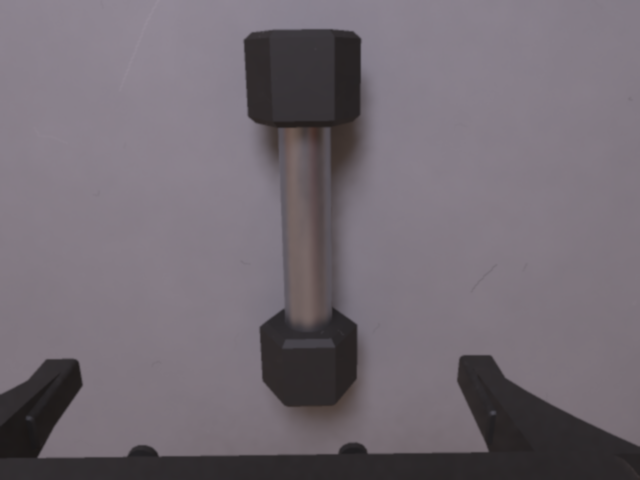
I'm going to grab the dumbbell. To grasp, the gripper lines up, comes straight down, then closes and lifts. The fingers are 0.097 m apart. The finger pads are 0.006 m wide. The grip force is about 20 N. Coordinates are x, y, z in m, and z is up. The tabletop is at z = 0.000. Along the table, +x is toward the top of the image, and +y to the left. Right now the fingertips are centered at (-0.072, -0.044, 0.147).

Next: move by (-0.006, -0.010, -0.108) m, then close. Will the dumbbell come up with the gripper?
No.

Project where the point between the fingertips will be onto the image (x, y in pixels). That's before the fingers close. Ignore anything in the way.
(308, 249)

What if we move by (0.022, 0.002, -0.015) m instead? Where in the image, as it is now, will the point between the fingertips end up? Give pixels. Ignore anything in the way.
(265, 269)

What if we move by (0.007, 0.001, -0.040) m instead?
(275, 284)

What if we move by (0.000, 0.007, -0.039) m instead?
(257, 305)

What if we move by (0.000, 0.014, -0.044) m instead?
(237, 299)

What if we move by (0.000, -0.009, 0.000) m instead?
(304, 370)

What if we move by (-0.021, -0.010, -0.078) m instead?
(310, 309)

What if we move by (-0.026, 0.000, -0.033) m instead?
(279, 383)
